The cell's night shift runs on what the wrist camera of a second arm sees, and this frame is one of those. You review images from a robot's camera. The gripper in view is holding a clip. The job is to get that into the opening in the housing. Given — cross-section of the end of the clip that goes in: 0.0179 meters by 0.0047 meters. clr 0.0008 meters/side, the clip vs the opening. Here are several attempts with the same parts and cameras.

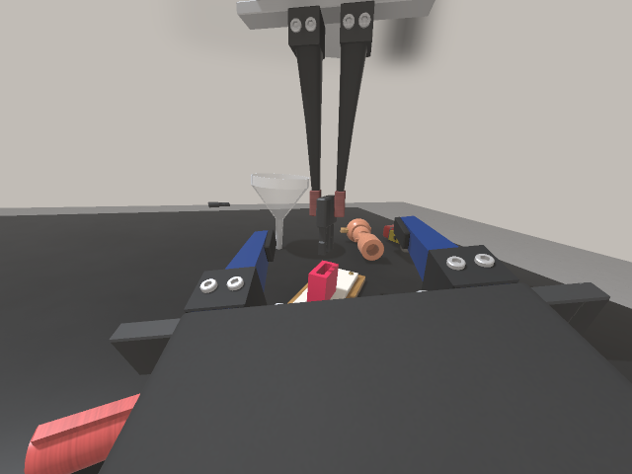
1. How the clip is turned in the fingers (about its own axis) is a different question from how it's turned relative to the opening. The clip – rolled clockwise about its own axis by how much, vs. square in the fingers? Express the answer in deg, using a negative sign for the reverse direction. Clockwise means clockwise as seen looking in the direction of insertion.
16
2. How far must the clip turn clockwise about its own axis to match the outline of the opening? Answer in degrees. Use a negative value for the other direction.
-2
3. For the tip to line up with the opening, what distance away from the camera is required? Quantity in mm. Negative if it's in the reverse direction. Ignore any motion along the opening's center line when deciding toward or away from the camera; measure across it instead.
-3
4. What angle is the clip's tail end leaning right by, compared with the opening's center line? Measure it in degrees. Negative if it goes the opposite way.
-3
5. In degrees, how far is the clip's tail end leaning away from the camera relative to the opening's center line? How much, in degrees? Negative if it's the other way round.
1
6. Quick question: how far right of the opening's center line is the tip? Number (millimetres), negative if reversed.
0
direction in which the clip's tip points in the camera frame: [-0.01, 0.96, 0.29]
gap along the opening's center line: 12 mm

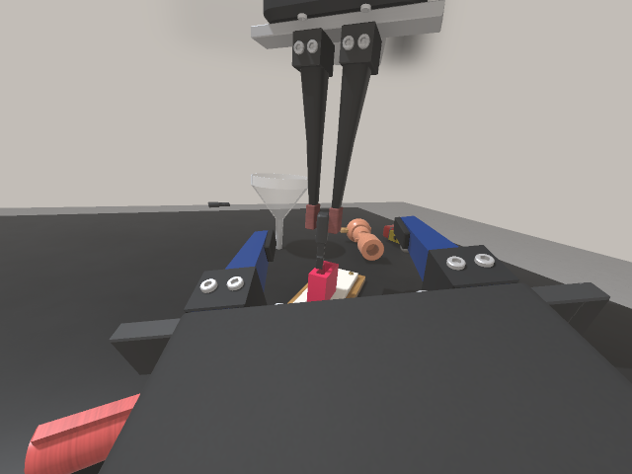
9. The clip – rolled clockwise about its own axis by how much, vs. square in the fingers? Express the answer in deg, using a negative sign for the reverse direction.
-16
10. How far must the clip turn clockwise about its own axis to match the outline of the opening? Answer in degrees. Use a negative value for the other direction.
17
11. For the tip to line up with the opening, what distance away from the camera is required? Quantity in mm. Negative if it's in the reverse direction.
-3
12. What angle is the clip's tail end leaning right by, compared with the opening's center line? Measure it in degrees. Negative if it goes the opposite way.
0
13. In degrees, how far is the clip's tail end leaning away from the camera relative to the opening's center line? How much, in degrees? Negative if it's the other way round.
0
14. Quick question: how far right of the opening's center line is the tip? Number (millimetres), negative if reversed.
-3
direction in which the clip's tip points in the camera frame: [-0.07, 0.95, 0.31]
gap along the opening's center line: 2 mm

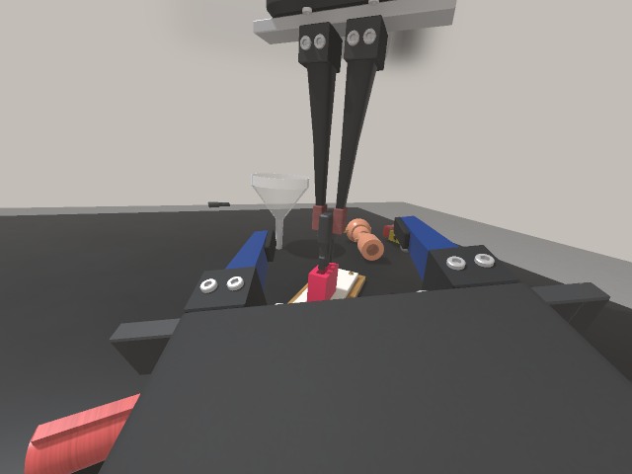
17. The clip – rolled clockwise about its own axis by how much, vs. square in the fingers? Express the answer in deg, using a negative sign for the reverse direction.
0
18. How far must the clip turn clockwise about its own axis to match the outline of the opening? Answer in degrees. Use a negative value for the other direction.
0
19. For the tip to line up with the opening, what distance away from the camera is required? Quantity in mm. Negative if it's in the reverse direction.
0
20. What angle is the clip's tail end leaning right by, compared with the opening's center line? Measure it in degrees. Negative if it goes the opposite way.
0
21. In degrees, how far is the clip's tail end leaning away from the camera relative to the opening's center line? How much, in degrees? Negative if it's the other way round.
0
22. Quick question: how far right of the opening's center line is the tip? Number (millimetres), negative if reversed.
0
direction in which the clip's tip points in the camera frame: [-0.07, 0.95, 0.32]
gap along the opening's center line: 2 mm

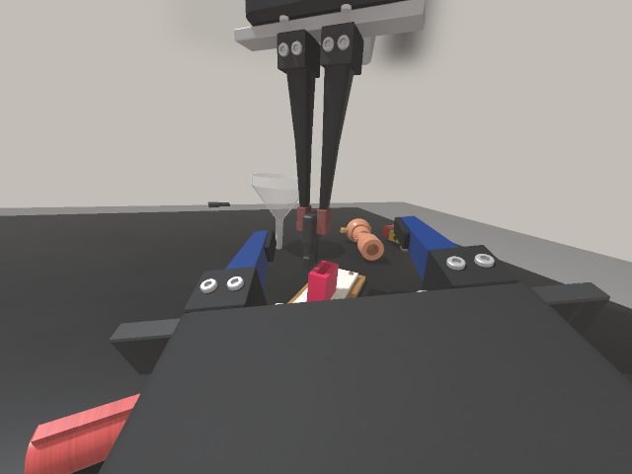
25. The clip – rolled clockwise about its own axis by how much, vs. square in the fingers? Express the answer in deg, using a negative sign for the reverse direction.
0
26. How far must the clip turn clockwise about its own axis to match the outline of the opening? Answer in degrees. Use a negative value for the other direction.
0
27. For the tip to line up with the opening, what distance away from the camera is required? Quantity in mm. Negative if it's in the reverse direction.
-3
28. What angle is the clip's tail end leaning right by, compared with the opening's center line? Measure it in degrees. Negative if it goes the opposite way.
0
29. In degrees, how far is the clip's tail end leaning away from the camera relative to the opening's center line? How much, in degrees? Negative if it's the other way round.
0
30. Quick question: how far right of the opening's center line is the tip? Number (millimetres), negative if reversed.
-10
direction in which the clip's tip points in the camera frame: [-0.07, 0.95, 0.31]
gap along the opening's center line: 0 mm
